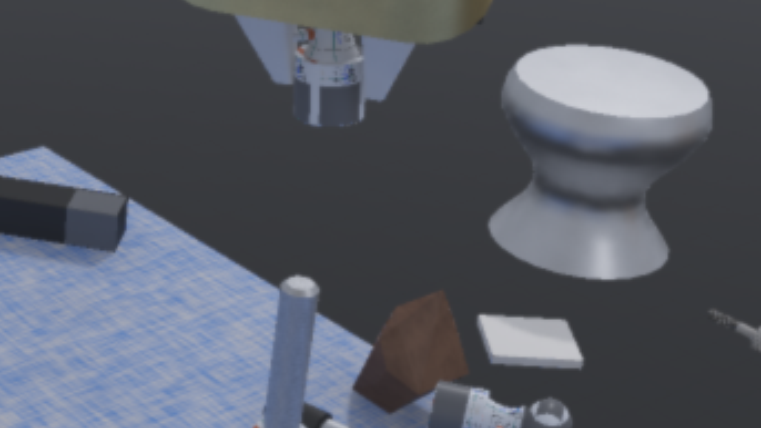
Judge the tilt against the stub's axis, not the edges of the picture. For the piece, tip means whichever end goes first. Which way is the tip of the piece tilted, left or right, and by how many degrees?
Right, 5 degrees
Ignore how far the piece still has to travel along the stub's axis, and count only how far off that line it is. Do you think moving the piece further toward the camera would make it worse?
Yes
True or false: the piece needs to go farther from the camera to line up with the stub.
True
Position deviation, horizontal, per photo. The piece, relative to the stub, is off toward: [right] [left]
Right
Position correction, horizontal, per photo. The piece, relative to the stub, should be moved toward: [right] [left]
Left
